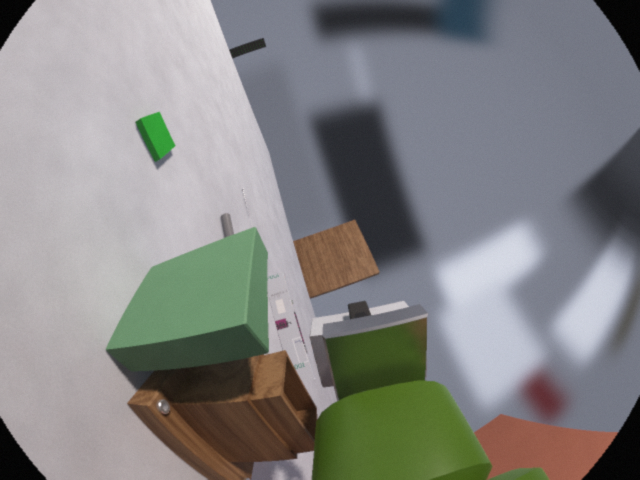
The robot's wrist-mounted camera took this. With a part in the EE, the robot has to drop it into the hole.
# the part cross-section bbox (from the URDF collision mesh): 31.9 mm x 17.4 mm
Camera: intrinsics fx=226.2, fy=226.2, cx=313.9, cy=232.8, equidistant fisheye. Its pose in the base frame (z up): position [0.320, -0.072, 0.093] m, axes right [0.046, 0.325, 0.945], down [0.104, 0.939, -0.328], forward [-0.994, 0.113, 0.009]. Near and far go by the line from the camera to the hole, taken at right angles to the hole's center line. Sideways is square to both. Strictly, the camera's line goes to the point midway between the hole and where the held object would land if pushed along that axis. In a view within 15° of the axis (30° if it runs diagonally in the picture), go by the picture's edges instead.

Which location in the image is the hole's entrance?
(302, 402)

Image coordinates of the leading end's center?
(317, 353)

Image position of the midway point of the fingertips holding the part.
(362, 340)

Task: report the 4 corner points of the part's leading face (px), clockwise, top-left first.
(312, 319), (323, 366), (322, 386), (309, 336)

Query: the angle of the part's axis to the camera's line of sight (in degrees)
81.4

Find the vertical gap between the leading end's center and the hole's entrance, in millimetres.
11.5

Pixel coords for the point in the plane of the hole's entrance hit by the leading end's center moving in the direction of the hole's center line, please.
(295, 359)

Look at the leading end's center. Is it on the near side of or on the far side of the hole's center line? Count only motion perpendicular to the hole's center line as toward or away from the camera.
far side

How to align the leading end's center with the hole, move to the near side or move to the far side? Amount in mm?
8.9 mm to the near side

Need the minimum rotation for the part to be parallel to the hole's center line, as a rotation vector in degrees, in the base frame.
[8, -6, 0]

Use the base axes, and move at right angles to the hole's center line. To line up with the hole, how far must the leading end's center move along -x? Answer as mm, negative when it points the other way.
-21.0

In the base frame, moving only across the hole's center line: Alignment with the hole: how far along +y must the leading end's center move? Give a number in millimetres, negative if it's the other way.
+10.4

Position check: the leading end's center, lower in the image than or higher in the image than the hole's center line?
higher

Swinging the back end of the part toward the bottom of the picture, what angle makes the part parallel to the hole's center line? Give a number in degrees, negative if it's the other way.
-9.9

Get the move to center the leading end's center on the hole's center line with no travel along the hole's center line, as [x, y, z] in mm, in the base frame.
[21.0, 10.4, 0.0]

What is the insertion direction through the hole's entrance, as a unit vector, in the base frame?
[0.00, 0.00, -1.00]
